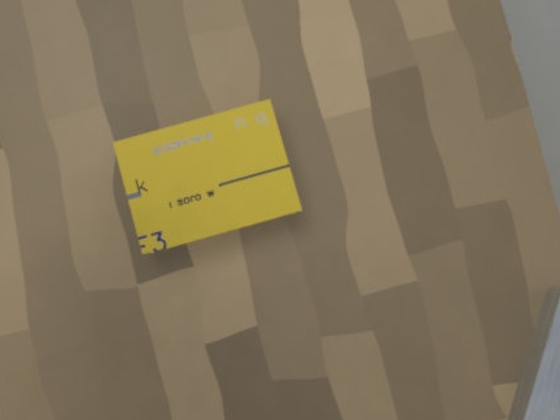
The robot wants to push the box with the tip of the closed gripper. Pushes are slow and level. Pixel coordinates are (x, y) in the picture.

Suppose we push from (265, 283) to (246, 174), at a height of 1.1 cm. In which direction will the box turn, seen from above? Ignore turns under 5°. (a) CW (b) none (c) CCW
c
